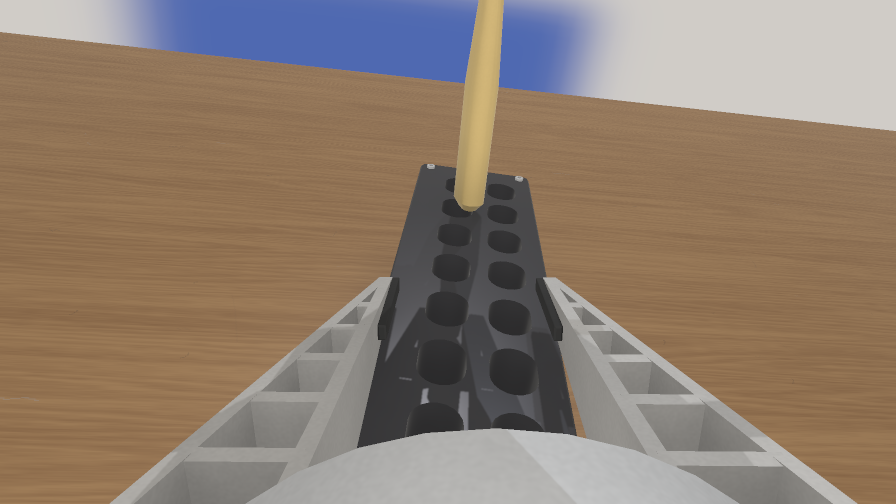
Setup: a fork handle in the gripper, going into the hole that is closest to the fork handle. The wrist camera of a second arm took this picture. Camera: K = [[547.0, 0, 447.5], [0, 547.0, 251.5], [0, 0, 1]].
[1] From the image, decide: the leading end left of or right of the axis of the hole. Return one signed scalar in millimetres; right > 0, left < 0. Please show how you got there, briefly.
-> Leading end at (467, 206), hole at (457, 208)
Gap along the axis ≈ 1.7 mm
Pushed straight in, it lands at (467, 210)
Its miss has a component of 10.1 px right
Scale that way ≈ 2.15 px/mm
Offset = 10.1 / 2.15 = 4.7 mm
Answer: 4.7
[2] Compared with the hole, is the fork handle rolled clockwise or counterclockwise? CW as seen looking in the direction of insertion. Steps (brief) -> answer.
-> Across its leading end, its midline runs from (460, 207) to (474, 206)
Matched to the hole, that would run from (460, 205) to (475, 207)
So it's rolled about 26° counterclockwise
Answer: Counterclockwise
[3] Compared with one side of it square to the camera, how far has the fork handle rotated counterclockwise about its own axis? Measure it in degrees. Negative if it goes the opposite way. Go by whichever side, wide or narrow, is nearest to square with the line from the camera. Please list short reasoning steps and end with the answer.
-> Across its leading end, its midline runs from (460, 207) to (474, 206)
Square to the camera, that would run from (460, 205) to (475, 207)
So it's rolled about 28° counterclockwise
Answer: 28
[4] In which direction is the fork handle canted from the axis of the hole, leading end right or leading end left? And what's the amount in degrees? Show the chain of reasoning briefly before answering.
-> Leading end at (467, 206)
50 mm back along its center line: (480, 98)
If it were straight, that would be at (484, 98)
The difference has a component of 4.6 px left
At about 2.39 px/mm, that's 4.6 / 2.39 = 1.9 mm
Its top leans asin(1.9 / 50) = 2° that way, so its leading end points right
Answer: 2 deg right
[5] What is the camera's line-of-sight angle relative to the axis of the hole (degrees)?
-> 65
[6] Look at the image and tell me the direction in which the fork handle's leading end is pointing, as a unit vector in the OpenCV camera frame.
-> [-0.09, 0.87, 0.49]
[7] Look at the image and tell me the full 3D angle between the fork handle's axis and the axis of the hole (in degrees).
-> 2
